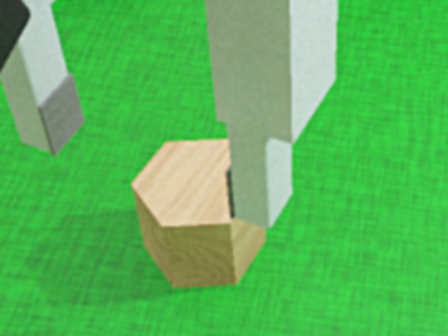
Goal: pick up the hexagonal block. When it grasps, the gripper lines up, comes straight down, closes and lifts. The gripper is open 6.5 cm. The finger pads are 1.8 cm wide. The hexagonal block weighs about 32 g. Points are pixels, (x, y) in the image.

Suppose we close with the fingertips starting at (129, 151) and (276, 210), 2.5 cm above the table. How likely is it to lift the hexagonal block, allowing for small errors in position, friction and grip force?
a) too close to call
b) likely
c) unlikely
b
